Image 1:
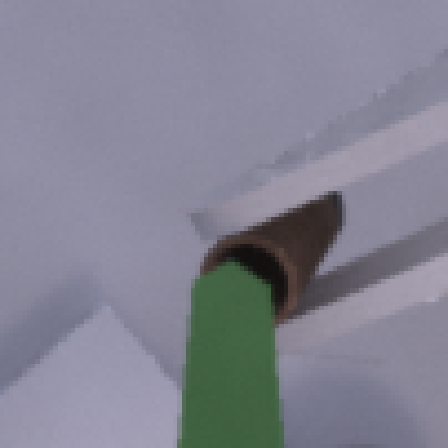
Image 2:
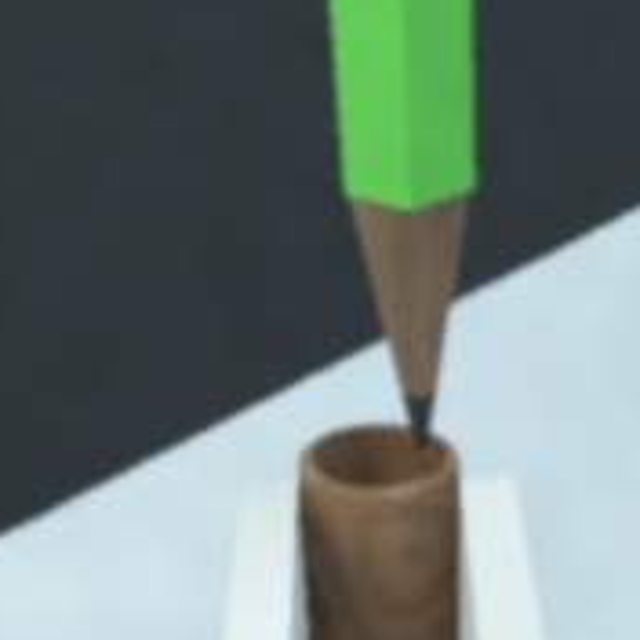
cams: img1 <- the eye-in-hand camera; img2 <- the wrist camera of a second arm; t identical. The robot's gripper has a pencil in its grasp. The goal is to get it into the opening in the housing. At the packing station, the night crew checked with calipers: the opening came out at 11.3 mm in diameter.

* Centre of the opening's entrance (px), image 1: (247, 285)
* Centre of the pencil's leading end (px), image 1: (229, 263)
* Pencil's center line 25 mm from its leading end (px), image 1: (229, 303)
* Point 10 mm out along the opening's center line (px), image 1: (233, 305)
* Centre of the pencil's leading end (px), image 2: (421, 446)
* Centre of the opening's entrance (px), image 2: (378, 455)
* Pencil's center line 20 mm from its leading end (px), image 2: (411, 241)
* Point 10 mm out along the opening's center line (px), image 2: (375, 345)
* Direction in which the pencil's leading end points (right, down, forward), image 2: [0.02, 0.75, 0.66]
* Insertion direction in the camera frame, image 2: [0.00, 0.87, 0.49]
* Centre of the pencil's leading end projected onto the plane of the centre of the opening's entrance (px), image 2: (421, 449)
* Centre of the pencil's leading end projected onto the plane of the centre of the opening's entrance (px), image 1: (230, 263)
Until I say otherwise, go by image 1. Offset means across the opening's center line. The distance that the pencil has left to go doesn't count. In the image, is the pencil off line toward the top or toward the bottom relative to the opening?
Toward the top
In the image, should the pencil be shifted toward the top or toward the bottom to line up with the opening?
Toward the bottom
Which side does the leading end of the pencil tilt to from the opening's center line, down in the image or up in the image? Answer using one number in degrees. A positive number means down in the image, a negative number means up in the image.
3.2
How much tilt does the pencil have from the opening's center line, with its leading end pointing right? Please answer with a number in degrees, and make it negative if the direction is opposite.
-11.3
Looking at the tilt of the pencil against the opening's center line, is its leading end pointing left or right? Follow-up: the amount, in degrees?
11.3 degrees left
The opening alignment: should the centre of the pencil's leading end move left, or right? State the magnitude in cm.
0.24 cm right
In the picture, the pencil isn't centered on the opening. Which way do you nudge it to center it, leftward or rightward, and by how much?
Rightward, 2.4 mm
